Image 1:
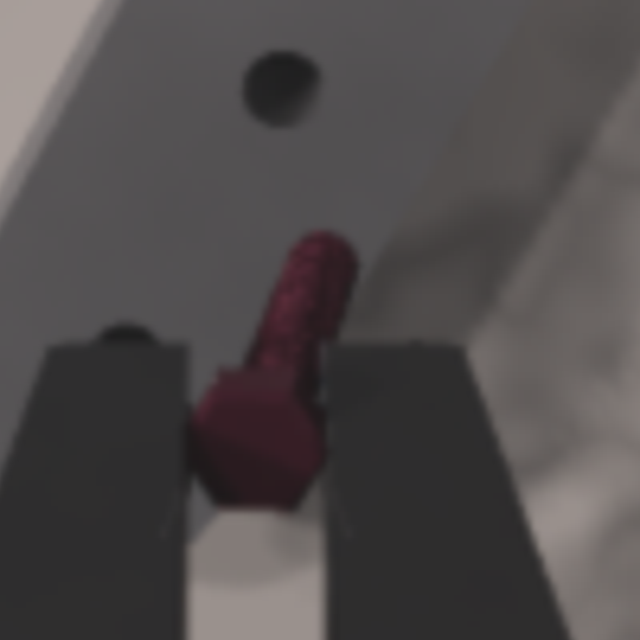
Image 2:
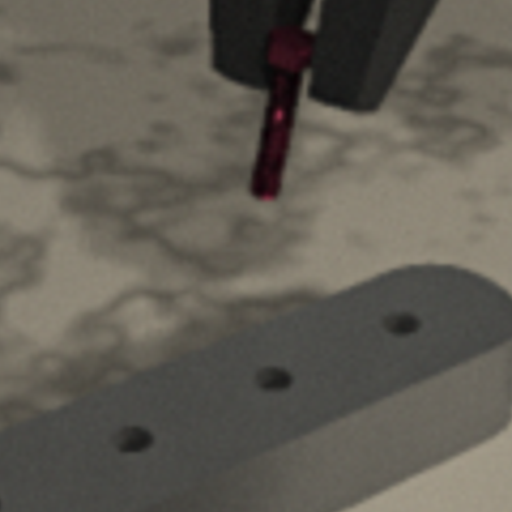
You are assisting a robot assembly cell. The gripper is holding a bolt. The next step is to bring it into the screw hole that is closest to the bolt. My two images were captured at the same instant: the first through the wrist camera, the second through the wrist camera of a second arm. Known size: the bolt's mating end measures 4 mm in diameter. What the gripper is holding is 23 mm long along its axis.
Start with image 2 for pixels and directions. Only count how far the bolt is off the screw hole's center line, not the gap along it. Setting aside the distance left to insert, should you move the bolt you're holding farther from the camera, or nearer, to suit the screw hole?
Nearer

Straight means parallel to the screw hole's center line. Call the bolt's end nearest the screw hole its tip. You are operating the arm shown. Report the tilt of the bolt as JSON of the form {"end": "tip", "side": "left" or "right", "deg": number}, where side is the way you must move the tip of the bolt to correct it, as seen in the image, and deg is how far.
{"end": "tip", "side": "right", "deg": 8.6}

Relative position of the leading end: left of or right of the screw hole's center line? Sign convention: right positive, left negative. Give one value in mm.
-1.6

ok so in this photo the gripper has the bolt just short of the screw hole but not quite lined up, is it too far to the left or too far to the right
too far to the left

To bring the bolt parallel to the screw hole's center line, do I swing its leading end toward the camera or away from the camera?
toward

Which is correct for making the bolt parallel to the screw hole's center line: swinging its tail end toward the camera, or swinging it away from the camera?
away
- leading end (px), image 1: [324, 262]
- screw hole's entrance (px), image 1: [283, 89]
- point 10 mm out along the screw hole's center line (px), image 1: [284, 142]
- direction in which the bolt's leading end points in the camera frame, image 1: [0.17, -0.19, 0.97]
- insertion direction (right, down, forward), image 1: [0.00, -0.20, 0.98]
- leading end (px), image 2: [264, 192]
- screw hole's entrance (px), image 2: [272, 379]
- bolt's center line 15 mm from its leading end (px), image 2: [284, 93]
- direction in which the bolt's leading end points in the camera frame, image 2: [-0.17, 0.82, 0.54]
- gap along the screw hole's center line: 27.8 mm
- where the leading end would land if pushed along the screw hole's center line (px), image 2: [260, 373]
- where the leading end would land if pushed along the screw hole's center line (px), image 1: [312, 95]
